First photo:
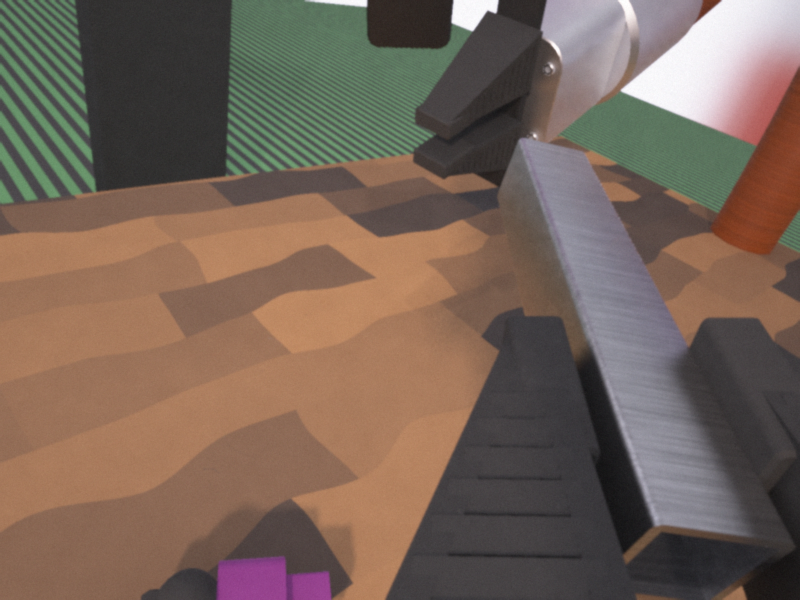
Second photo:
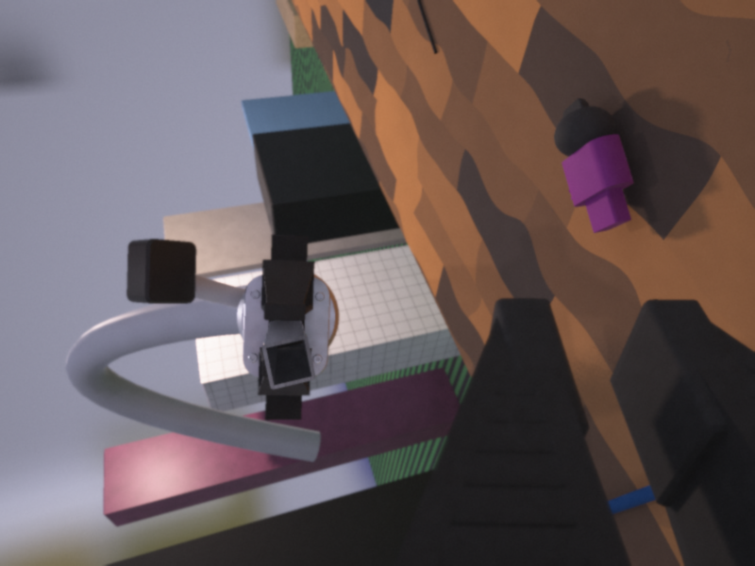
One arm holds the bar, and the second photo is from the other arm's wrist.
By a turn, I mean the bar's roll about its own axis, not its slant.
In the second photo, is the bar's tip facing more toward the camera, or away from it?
Toward

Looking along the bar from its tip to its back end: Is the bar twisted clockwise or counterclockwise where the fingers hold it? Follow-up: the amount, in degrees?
Counterclockwise, 14°
